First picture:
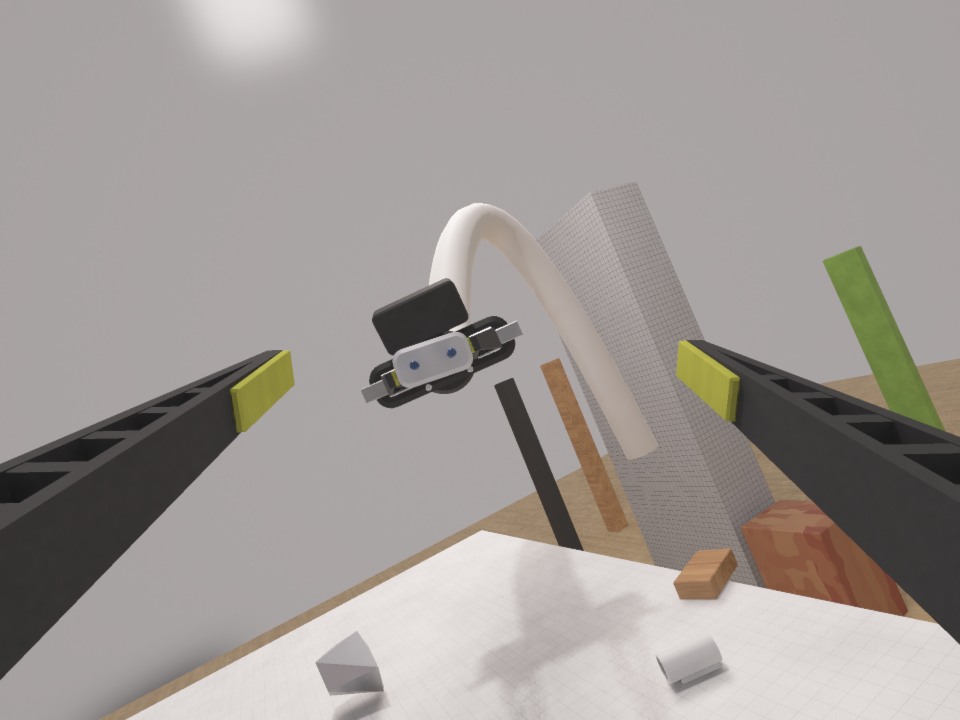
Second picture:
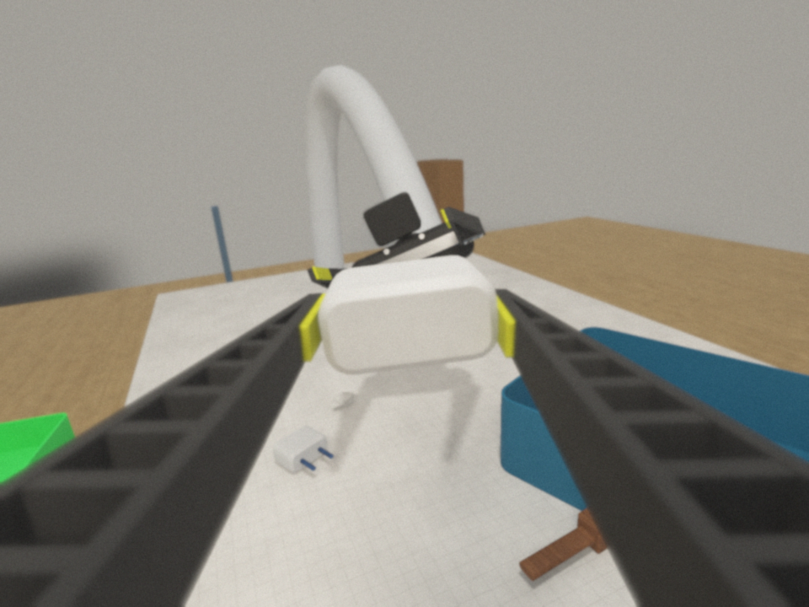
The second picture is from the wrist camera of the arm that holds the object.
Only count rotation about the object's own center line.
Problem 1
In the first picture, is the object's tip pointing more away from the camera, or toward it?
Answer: toward
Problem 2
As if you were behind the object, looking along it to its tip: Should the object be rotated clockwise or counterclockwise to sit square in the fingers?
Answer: clockwise
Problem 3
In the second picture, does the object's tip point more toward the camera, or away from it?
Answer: away
